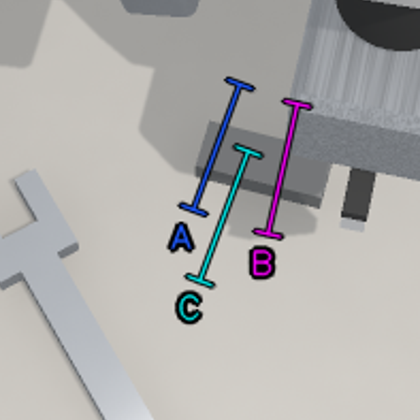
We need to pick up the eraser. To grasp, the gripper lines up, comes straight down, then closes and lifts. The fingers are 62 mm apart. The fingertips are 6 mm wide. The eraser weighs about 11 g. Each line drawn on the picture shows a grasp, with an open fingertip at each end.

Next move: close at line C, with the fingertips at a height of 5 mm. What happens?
A finger hits the eraser on the way in.
